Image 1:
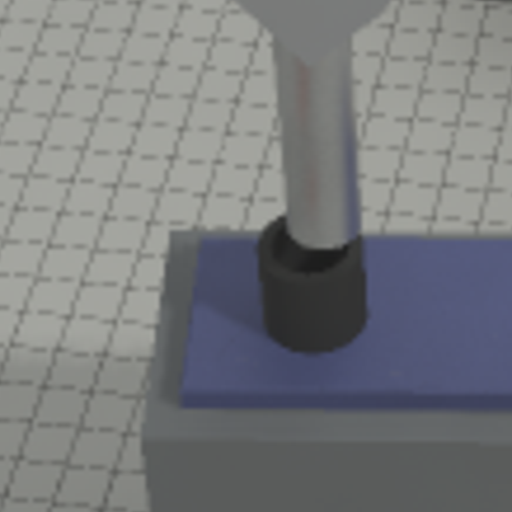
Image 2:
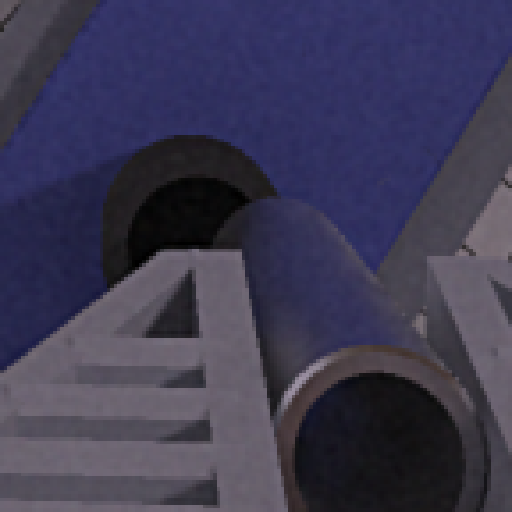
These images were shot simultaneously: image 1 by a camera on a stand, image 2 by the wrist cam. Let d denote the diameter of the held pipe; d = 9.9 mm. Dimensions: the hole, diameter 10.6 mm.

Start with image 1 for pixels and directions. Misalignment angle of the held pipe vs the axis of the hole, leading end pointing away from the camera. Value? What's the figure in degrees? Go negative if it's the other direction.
0
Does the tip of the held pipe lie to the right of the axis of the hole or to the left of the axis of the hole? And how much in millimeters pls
2 mm right
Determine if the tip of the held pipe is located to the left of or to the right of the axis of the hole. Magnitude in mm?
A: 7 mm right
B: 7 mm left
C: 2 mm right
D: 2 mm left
C
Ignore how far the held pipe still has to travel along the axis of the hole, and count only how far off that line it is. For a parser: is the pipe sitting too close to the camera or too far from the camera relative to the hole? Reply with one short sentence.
It is too close to the camera.
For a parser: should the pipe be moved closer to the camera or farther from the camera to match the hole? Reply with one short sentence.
It should be moved farther from the camera.
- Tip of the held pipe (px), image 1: (324, 222)
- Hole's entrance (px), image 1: (310, 245)
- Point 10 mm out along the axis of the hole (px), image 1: (305, 191)
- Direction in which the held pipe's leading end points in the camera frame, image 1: [0.03, 0.75, 0.66]
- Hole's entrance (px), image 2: (198, 251)
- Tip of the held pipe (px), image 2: (279, 271)
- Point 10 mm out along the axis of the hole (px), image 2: (204, 269)
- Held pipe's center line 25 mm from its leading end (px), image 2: (309, 329)
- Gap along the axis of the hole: 9 mm
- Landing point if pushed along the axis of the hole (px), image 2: (271, 254)
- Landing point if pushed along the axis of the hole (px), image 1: (328, 269)
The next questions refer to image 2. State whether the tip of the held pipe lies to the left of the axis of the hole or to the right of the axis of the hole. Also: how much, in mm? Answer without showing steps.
5 mm right
